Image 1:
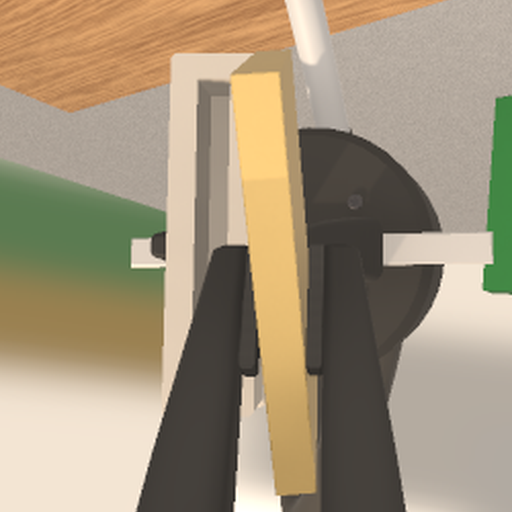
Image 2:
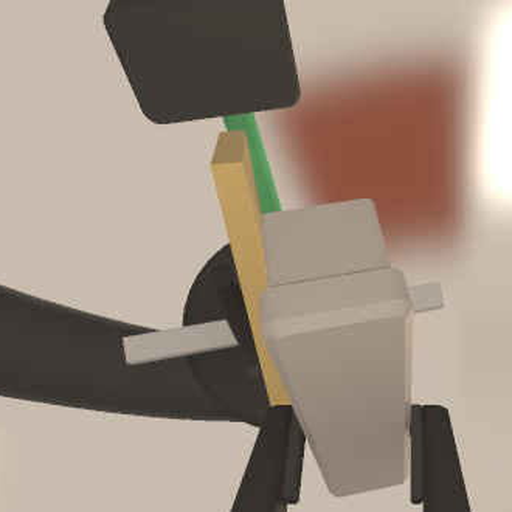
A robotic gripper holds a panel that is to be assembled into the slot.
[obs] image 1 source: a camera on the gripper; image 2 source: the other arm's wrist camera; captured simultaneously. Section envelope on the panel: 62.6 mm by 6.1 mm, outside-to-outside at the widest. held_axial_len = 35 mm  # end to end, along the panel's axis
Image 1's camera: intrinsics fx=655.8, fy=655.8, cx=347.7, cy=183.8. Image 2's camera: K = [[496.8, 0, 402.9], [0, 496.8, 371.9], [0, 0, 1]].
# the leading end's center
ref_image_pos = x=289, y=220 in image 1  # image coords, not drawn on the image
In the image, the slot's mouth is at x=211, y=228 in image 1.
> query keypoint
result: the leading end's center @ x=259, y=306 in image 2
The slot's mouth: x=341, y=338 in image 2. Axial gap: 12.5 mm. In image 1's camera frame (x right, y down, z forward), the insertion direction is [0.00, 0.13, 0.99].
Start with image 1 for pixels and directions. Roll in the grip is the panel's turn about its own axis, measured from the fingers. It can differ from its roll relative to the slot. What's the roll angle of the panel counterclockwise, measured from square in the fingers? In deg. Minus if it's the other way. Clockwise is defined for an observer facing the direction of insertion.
3

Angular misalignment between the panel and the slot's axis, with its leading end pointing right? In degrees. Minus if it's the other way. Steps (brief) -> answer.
Leading end at x=289, y=220
30 mm back along its center line: x=279, y=289
If it were straight, that would be at x=270, y=204
The difference has a component of 8.7 px right
At about 7.02 px/mm, that's 8.7 / 7.02 = 1.2 mm
Its rear end leans asin(1.2 / 30) = 2° that way, so its leading end points left
Answer: -2

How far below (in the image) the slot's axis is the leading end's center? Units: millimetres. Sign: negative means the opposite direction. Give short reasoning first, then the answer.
Leading end at x=289, y=220, slot at x=211, y=228
Gap along the axis ≈ 12.5 mm
Pushed straight in, it lands at x=294, y=224
Its miss has a component of 4.4 px toward the top of the picture
Scale that way ≈ 4.86 px/mm
Offset = 4.4 / 4.86 = 0.9 mm
Answer: -0.9

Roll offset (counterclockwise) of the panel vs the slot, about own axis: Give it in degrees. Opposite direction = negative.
3

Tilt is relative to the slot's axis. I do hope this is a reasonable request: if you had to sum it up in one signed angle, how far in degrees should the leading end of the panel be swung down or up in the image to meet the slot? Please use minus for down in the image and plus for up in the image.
-23°
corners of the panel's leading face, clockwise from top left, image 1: x=256, y=51, x=291, y=49, x=317, y=366, x=287, y=368
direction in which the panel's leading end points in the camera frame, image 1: [-0.04, -0.28, 0.96]
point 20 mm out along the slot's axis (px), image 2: x=328, y=272
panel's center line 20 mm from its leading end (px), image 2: x=258, y=271
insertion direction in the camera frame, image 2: [0.22, 0.84, -0.49]
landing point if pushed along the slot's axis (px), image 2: x=263, y=350
